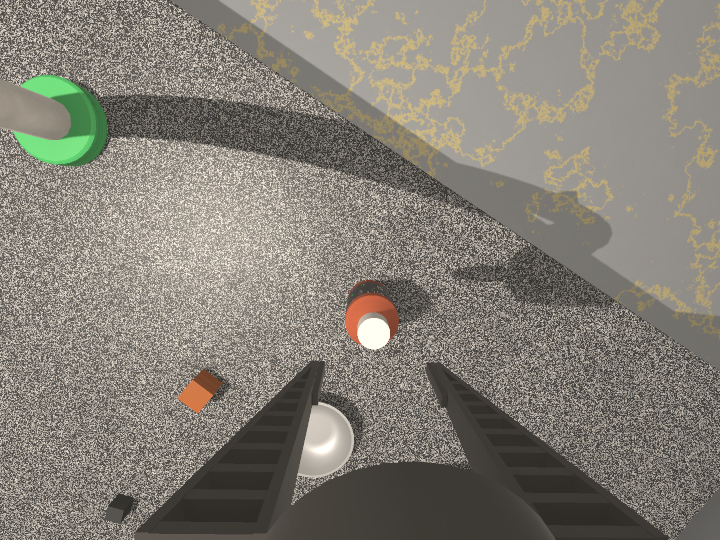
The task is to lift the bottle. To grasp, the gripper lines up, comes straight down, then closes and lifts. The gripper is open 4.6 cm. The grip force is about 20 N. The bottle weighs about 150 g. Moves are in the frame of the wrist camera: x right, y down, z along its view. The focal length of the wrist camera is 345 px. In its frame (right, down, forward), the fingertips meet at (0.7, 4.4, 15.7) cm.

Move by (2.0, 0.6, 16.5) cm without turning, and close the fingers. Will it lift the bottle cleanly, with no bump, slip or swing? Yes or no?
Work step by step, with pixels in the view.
Open fingertips: (364, 322) and (414, 323)
Their height above the table: 9.3 cm
Way in: a finger hits the bottle at (363, 334).
Answer: No

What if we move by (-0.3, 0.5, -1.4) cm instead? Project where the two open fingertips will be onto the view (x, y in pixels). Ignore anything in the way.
(314, 388) and (425, 390)

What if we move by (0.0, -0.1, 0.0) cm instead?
(325, 364) and (425, 366)

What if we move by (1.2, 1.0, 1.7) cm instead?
(352, 377) and (443, 378)

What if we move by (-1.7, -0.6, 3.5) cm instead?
(301, 337) and (384, 338)
